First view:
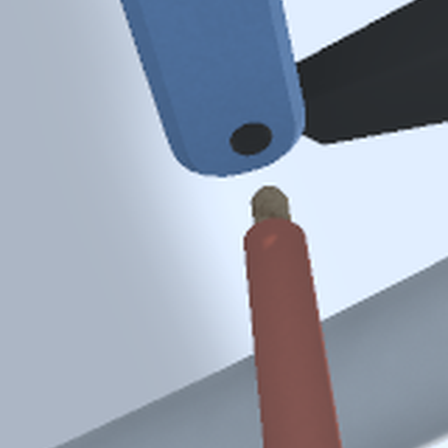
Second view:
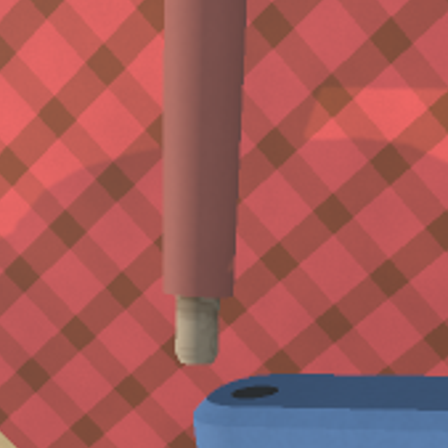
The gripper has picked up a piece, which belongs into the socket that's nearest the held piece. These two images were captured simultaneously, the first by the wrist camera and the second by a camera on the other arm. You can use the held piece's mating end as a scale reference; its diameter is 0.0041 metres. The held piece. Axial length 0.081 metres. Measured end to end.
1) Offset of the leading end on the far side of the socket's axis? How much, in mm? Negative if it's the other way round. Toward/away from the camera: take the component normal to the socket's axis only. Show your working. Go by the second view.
The second view: leading end at [196, 362], socket at [254, 392]
The first view: leading end at [269, 196], socket at [251, 139]
Let g be the gap along the axis, d the offset away from the second view's camera, and s the offset to the right in the second view
s ≈ -5.2 mm
In the second view it looks 3.6 mm out along the axis: 0.97 g + 0.26 d = 3.6
In the first view it looks -0.3 mm across the axis (right is positive): -0.92 d - 0.4 s = -0.3
Solving: g = 3.0 mm, d = 2.6 mm
Final answer: 2.6

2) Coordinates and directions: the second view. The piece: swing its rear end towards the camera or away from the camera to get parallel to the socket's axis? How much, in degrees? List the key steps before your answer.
If it were straight, the piece would be seen about 76° from end-on
It's seen about 82° from end-on
Its rear end leans 82 - 76 = 6° away from the camera, so its leading end points towards the camera
Final answer: Towards, 6 deg

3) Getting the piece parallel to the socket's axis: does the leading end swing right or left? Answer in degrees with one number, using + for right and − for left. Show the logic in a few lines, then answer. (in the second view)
Leading end at [196, 362]
30 mm back along its center line: [204, 55]
If it were straight, that would be at [153, 53]
The difference has a component of 50.8 px right
At about 10.89 px/mm, that's 50.8 / 10.89 = 4.7 mm
Its rear end leans asin(4.7 / 30) = 9° that way, so its leading end points left
Final answer: 9

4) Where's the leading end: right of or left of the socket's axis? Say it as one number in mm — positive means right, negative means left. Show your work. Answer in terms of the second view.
Leading end at [196, 362], socket at [254, 392]
Gap along the axis ≈ 3.0 mm
Pushed straight in, it lands at [200, 391]
Its miss has a component of 53.6 px left
Scale that way ≈ 10.24 px/mm
Offset = 53.6 / 10.24 = 5.2 mm
Final answer: -5.2
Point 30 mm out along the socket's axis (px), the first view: [331, 356]
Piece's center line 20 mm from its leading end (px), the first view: [287, 332]
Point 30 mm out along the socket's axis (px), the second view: [215, 84]
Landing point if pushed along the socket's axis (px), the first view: [261, 176]

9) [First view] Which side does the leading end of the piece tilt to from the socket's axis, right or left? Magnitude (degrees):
Right, 9 deg

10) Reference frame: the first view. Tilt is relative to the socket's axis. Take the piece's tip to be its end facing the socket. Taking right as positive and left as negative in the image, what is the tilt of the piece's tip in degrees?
9°
